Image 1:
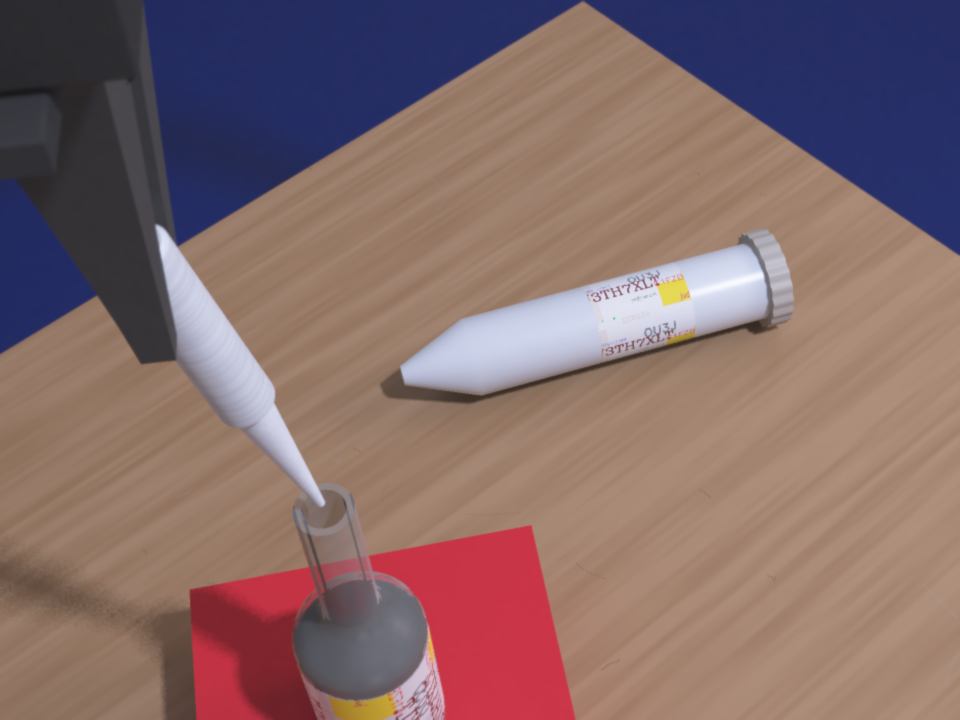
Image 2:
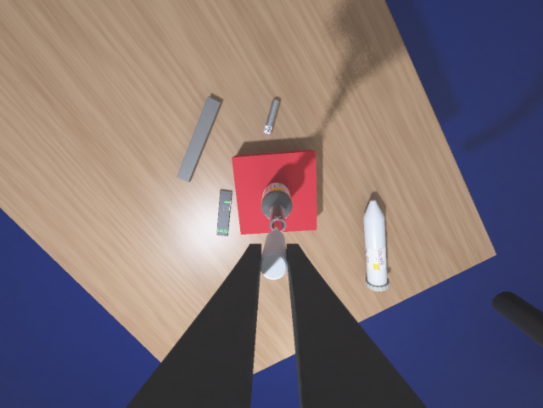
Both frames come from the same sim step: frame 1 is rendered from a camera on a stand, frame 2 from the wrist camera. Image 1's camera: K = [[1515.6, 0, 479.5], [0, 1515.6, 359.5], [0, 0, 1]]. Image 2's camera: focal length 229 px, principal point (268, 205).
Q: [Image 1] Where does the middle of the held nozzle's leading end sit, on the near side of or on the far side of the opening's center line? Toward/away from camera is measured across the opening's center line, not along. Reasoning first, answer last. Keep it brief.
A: Image 1: tip at (321, 503), opening at (323, 509)
Image 2: tip at (276, 227), opening at (277, 225)
Let g be the gap along the axis, d the offset away from image 1's camera, and s the offset to the right in image 1
s ≈ -0.2 mm
In image 1 it looks 1.4 mm out along the axis: 0.56 g + 0.83 d = 1.4
In image 2 it looks -1.5 mm across the axis (right is positive): 0.99 d + 0.14 s = -1.5
Solving: g = 4.7 mm, d = -1.5 mm
Answer: near side

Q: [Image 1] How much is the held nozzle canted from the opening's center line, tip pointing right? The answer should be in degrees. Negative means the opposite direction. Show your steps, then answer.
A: Tip at (321, 503)
50 mm back along its center line: (234, 385)
If it were straight, that would be at (282, 370)
The difference has a component of 50.1 px left
At about 4.93 px/mm, that's 50.1 / 4.93 = 10.2 mm
Its rear end leans asin(10.2 / 50) = 12° that way, so its tip points right
Answer: 12
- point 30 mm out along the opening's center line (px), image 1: (301, 434)
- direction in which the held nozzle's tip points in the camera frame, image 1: [0.27, 0.56, 0.78]
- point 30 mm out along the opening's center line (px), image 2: (278, 240)
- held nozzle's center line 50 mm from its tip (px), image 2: (275, 241)
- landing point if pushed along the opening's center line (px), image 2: (276, 225)
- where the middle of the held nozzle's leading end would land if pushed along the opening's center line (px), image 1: (324, 514)

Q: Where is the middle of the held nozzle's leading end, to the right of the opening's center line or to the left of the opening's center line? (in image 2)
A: left
